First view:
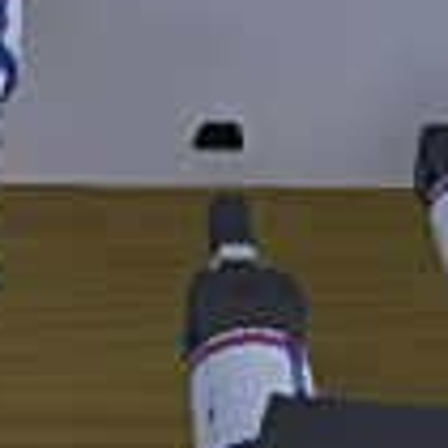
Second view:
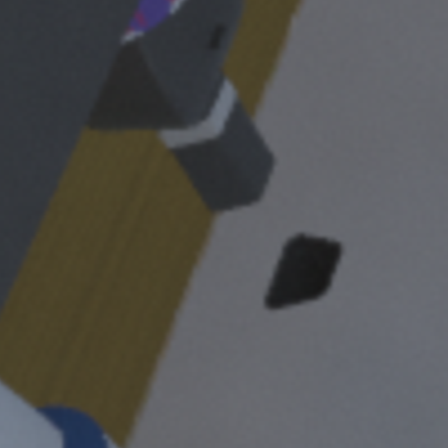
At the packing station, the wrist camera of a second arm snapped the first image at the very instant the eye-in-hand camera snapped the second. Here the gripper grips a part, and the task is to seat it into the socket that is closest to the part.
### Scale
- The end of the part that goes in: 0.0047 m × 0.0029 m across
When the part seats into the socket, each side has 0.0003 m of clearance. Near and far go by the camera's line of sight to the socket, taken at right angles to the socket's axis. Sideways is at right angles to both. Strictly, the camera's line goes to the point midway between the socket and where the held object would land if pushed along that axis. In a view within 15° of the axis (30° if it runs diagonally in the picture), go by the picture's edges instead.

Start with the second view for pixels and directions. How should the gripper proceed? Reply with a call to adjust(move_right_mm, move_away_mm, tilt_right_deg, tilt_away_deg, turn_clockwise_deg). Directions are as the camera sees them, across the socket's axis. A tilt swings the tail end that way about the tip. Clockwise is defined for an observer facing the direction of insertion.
adjust(0.2, 0.1, 0, 0, 0)
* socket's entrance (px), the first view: (219, 136)
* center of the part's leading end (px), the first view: (229, 205)
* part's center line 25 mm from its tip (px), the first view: (252, 393)
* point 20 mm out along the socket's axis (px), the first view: (234, 264)
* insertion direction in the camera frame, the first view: [-0.05, -0.49, 0.87]
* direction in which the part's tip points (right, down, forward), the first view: [-0.05, -0.49, 0.87]
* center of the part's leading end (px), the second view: (245, 181)
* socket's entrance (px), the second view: (305, 270)
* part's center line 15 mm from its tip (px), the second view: (159, 44)
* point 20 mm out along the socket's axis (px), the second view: (199, 100)
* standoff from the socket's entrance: 11 mm
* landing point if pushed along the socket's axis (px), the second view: (302, 273)
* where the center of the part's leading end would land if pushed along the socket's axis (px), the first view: (220, 137)
